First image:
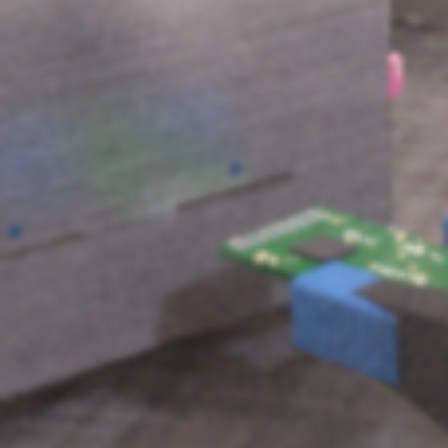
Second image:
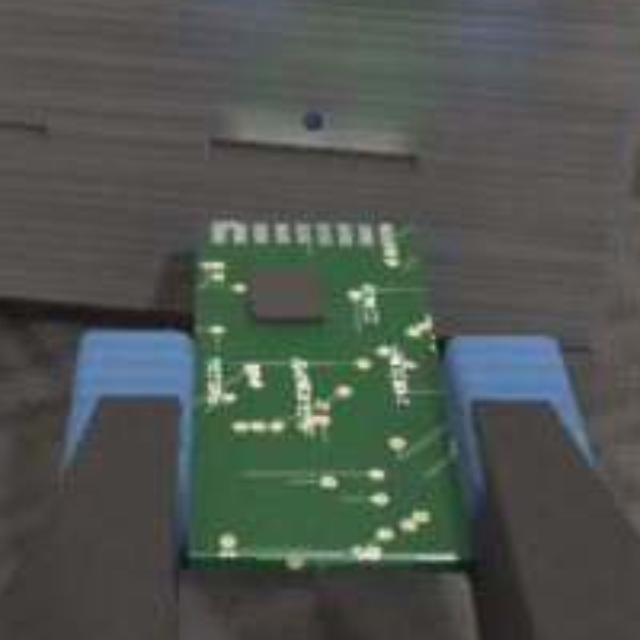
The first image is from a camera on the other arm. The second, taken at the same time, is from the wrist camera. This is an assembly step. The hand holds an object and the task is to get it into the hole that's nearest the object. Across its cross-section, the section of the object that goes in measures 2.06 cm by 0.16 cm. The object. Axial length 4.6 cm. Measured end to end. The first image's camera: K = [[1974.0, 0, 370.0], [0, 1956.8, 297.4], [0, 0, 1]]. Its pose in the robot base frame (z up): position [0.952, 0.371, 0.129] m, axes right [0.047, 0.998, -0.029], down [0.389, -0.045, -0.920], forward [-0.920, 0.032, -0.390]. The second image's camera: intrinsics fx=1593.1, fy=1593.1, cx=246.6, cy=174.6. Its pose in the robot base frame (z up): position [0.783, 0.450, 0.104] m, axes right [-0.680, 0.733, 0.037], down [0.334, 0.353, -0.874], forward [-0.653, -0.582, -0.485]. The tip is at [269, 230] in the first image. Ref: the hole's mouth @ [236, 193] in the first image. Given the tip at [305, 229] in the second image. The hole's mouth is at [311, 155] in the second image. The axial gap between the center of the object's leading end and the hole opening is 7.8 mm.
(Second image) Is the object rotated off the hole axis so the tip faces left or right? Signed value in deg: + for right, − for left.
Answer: -7
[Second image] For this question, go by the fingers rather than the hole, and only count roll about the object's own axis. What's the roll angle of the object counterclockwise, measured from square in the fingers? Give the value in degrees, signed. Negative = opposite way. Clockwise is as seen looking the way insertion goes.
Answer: 0
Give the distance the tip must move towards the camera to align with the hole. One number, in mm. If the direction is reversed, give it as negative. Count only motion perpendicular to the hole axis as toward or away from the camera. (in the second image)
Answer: +3.9
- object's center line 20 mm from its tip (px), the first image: [367, 263]
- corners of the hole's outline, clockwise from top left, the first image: [176, 203], [292, 169], [292, 183], [177, 217]
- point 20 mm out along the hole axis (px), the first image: [318, 227]
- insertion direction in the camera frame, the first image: [-0.64, -0.28, 0.72]
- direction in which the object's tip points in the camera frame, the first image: [-0.72, -0.26, 0.64]
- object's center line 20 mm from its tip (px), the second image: [314, 350]
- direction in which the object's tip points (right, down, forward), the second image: [-0.01, -0.49, 0.87]
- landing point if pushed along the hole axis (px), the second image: [310, 189]
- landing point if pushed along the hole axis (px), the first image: [238, 217]
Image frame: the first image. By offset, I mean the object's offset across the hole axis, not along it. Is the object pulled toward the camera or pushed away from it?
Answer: pushed
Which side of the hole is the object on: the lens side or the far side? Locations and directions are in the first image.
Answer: the far side
